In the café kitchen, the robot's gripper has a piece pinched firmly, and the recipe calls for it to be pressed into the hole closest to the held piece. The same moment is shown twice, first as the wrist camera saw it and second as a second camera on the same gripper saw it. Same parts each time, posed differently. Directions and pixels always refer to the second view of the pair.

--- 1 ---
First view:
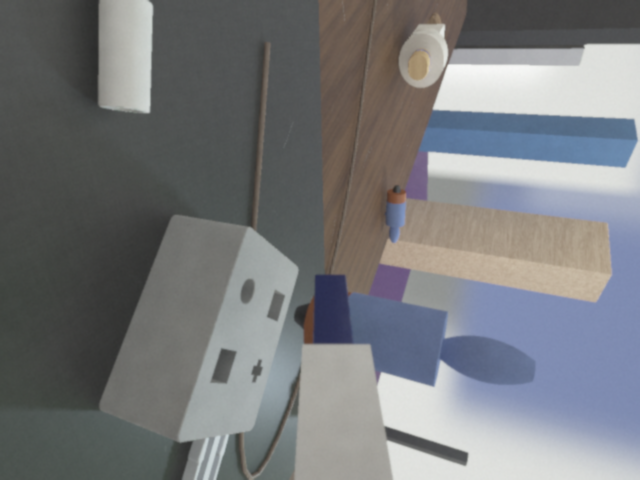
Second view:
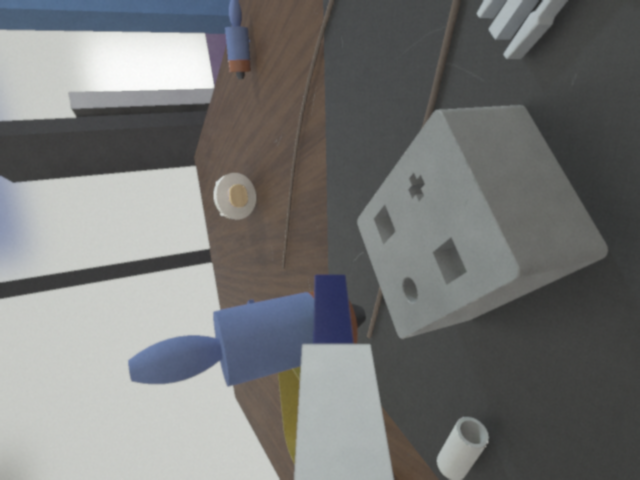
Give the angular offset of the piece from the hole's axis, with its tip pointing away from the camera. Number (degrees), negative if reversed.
0

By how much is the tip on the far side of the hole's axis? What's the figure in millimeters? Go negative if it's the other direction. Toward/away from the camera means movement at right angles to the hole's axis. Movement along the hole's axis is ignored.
-5

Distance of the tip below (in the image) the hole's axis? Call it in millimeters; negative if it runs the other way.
4

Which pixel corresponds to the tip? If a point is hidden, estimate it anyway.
[362, 313]

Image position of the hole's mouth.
[409, 290]

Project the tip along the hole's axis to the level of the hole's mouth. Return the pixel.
[420, 299]

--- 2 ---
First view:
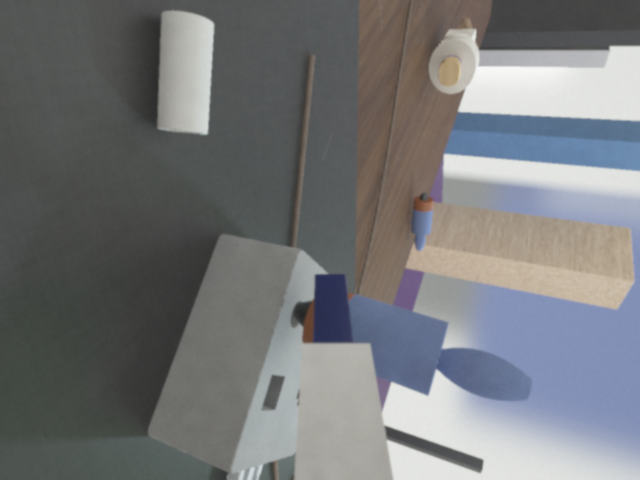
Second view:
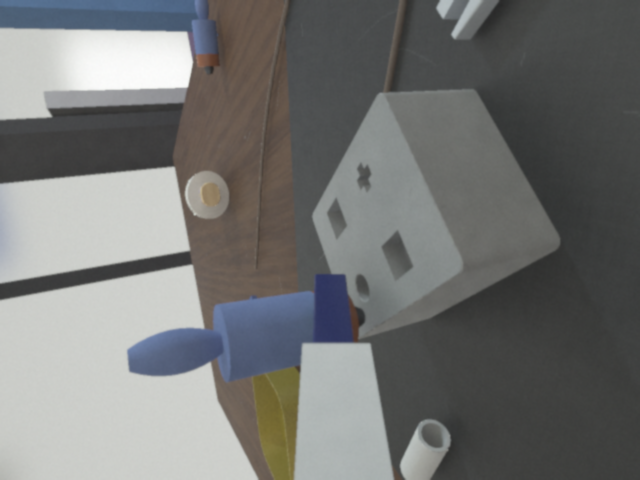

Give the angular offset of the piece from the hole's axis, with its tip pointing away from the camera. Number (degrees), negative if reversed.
3

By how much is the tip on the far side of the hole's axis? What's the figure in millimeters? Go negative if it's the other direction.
-1

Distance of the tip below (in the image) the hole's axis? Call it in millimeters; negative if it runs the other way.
10

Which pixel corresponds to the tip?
[361, 316]

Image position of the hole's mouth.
[362, 287]

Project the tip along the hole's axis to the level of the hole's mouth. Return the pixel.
[370, 313]

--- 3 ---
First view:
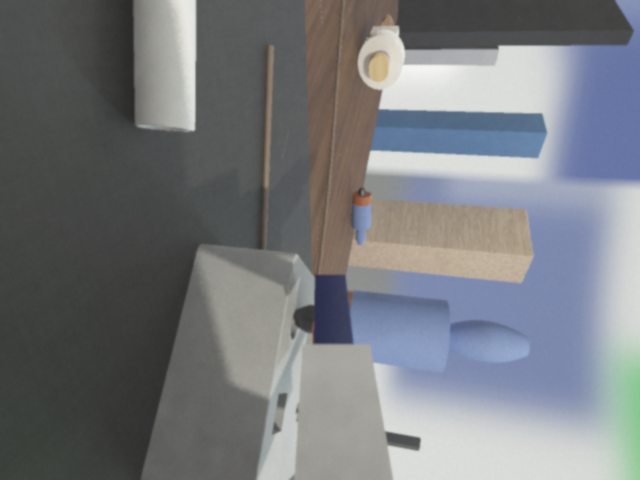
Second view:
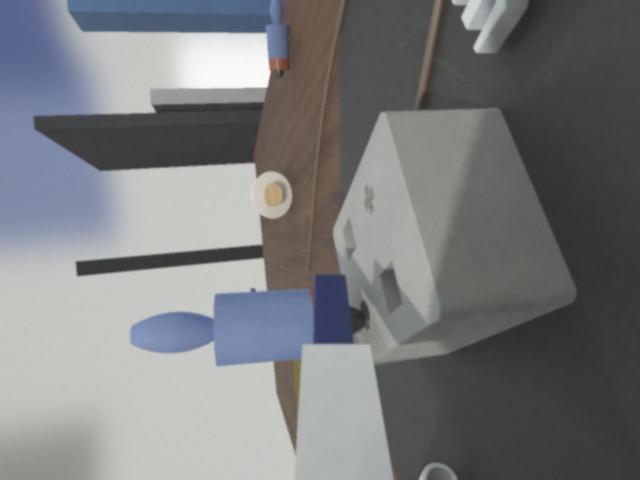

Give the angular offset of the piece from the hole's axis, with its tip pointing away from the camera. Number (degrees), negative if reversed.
-1

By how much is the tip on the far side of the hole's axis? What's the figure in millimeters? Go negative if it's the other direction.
2

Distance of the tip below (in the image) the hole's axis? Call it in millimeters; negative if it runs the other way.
1

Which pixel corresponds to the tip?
[363, 319]

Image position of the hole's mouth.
[365, 314]

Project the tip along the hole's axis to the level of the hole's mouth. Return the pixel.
[364, 319]
